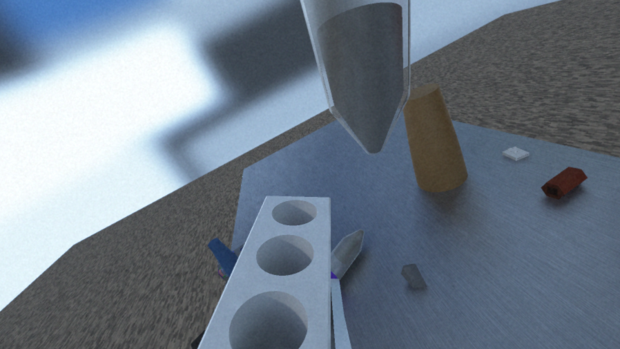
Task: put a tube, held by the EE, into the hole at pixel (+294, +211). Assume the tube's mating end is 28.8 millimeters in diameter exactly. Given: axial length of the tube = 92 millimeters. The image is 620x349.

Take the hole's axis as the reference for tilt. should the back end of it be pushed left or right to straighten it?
right
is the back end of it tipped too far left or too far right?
left
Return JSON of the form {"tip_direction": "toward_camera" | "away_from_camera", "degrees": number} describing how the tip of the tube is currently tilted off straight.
{"tip_direction": "away_from_camera", "degrees": 21}
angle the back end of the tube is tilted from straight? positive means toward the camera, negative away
+21°
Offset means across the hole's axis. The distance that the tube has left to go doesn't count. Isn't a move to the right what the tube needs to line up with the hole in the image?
No
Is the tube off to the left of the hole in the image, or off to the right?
It's off to the right.
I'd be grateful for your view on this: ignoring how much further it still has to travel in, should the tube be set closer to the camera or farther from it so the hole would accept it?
farther
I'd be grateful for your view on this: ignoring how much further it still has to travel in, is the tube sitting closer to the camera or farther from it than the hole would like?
closer
